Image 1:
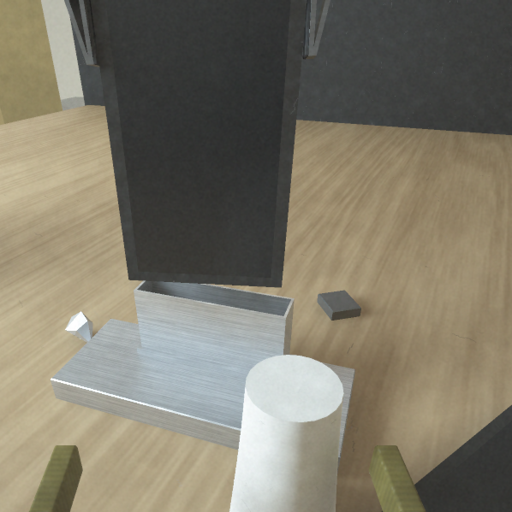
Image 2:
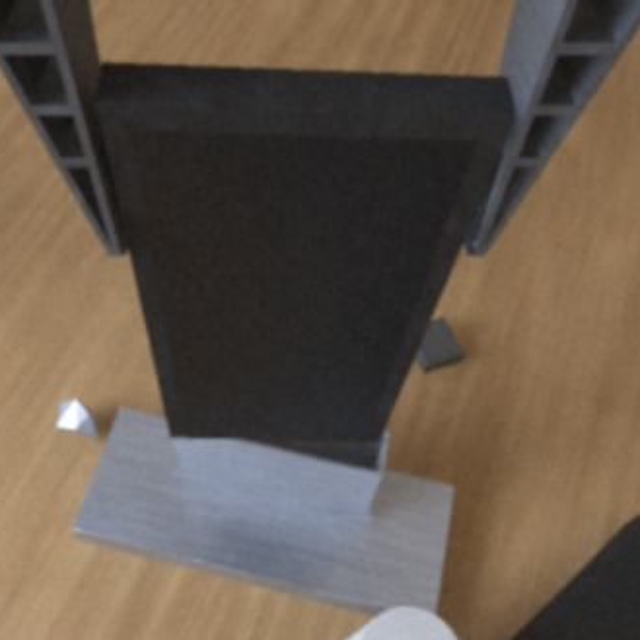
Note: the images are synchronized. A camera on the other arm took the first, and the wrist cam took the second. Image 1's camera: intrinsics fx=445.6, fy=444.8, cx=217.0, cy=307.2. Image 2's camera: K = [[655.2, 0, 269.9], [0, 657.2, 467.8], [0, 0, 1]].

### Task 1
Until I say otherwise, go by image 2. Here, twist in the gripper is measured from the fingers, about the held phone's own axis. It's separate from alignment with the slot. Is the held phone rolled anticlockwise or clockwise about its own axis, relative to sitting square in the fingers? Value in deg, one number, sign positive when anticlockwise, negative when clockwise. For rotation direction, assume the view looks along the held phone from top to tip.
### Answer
0
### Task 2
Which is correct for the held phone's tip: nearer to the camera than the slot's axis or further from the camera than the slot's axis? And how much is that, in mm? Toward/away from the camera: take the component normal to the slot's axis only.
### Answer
6.4 mm nearer
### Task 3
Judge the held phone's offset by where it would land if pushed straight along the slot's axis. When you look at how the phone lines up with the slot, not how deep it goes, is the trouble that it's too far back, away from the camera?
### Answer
No
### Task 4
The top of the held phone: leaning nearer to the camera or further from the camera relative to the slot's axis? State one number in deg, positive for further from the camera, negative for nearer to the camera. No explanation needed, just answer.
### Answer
-1
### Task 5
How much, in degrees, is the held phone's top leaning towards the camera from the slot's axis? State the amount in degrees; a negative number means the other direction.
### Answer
1
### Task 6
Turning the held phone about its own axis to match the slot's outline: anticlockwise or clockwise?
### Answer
Clockwise
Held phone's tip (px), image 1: (205, 278)
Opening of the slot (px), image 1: (212, 294)
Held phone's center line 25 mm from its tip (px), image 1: (204, 229)
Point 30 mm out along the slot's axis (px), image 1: (210, 238)
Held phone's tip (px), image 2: (275, 426)
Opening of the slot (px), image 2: (280, 428)
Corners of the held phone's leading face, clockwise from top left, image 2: (172, 411), (377, 415), (379, 442), (170, 438)
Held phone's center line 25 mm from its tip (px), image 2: (279, 388)
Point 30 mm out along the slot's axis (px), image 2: (283, 383)
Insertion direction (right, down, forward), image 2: [-0.02, 0.43, 0.90]
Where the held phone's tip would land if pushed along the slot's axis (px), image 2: (274, 443)
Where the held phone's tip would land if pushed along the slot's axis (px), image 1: (206, 300)
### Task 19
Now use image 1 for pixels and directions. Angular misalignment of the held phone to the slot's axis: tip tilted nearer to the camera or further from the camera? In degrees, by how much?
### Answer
1 degree further
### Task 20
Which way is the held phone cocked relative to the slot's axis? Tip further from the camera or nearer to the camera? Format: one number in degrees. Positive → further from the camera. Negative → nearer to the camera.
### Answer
1
